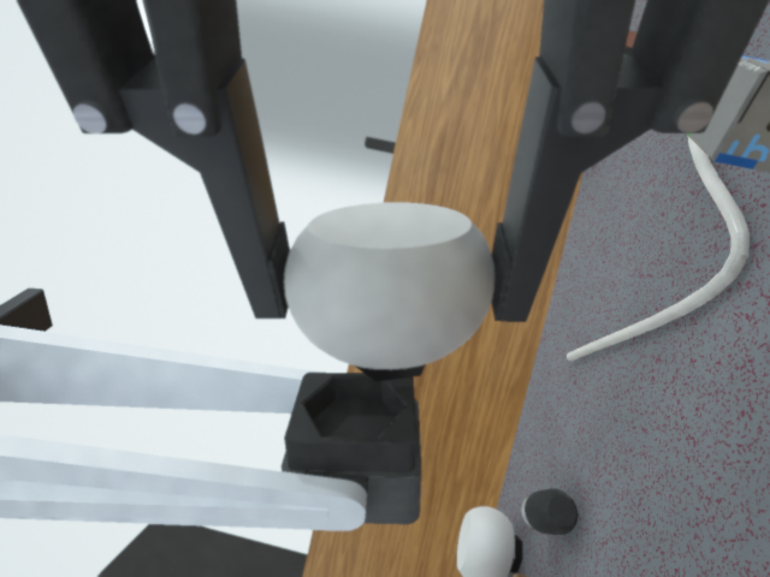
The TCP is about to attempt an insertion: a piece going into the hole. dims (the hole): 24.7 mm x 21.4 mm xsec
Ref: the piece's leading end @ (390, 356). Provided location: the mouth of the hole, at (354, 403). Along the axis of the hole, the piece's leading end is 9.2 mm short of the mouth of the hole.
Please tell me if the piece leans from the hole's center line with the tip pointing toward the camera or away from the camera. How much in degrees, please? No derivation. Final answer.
0 degrees

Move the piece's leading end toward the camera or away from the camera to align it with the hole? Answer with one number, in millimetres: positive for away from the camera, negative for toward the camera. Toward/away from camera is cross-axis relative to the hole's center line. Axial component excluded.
-6.0

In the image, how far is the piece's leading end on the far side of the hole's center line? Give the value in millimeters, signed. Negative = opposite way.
6.0

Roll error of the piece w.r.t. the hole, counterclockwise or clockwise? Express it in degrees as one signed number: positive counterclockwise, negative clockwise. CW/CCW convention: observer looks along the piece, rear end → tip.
13

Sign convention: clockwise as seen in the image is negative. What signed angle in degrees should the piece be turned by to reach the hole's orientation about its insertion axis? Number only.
-13
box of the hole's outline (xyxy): [305, 376, 402, 435]
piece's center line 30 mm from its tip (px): (390, 241)
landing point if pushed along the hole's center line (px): (390, 387)
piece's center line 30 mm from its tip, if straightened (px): (390, 241)
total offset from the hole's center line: 10.8 mm
